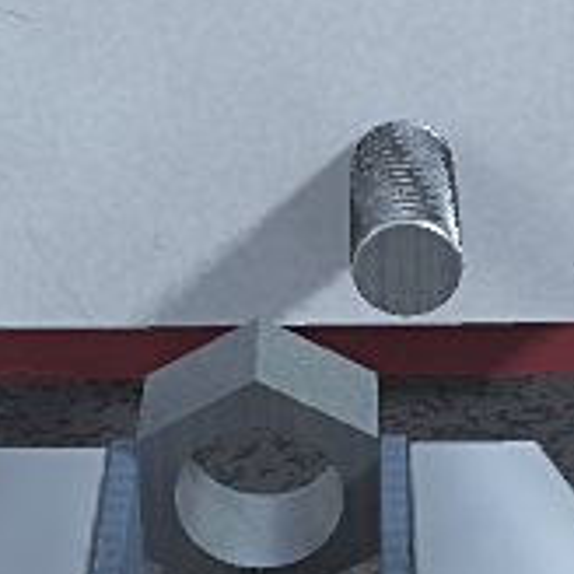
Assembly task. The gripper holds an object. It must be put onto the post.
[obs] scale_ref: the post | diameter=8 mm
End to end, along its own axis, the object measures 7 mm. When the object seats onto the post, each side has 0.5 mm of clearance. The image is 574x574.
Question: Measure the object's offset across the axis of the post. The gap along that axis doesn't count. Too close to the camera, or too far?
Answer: Too close.
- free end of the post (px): (407, 269)
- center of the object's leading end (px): (263, 428)
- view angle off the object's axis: 33°
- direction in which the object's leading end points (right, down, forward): [-0.01, -0.41, 0.91]
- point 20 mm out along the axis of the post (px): (415, 428)
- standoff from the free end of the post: 29.6 mm
